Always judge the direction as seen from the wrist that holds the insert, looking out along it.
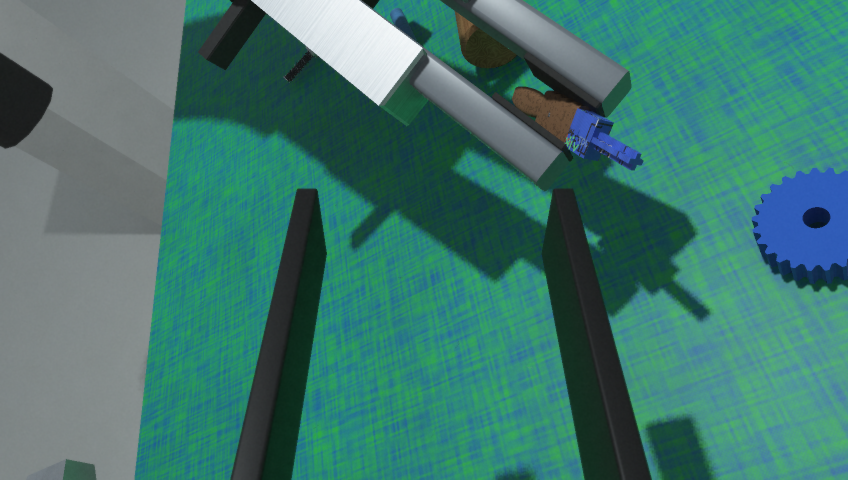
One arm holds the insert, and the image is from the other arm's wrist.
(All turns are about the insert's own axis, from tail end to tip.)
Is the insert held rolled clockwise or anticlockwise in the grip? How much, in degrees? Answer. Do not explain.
25 degrees clockwise
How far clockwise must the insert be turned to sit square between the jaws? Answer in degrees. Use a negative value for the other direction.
-25
